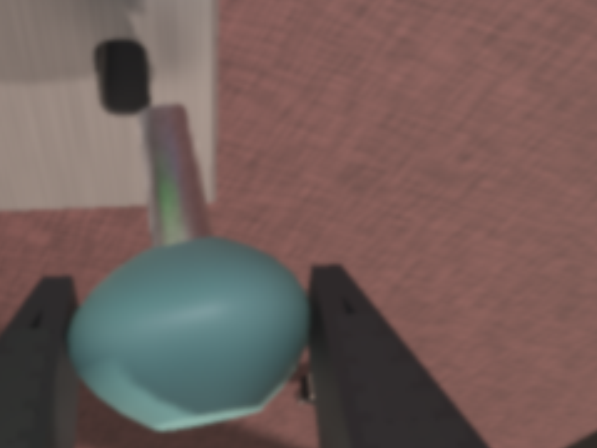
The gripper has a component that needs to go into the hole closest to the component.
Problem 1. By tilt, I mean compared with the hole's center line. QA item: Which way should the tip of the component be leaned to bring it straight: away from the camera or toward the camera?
The tip should be leaned 17° away from the camera.

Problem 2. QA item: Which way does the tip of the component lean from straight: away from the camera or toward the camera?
The tip leans 17° toward the camera.

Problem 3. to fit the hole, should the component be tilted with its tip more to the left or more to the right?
right

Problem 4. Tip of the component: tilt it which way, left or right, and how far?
9° to the right

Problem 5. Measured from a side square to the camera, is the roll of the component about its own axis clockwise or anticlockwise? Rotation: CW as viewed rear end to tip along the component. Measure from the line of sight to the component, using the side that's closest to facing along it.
Anticlockwise

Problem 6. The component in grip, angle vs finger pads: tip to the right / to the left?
Left

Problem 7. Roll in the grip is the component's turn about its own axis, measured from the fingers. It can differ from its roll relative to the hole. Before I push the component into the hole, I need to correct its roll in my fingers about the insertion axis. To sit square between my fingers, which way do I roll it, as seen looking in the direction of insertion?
Clockwise

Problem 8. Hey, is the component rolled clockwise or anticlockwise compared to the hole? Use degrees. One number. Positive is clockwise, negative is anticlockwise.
-9
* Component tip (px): x=167, y=125
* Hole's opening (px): x=123, y=79
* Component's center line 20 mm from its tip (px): x=182, y=234
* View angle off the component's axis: 66 degrees
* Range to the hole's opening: 14.3 cm
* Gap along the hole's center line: 12.2 mm
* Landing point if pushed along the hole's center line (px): x=167, y=78
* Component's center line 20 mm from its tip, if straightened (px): x=166, y=220
